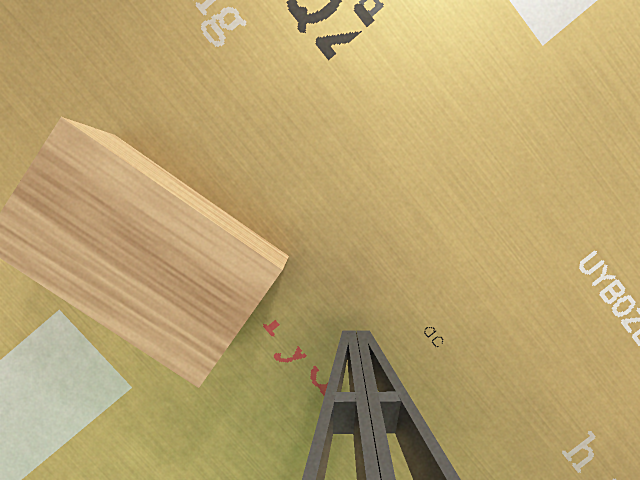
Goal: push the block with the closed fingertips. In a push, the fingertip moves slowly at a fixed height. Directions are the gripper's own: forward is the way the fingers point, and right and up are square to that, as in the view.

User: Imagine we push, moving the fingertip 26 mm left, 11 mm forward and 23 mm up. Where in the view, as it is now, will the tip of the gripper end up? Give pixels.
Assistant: (242, 232)

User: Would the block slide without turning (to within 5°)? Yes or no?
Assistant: No
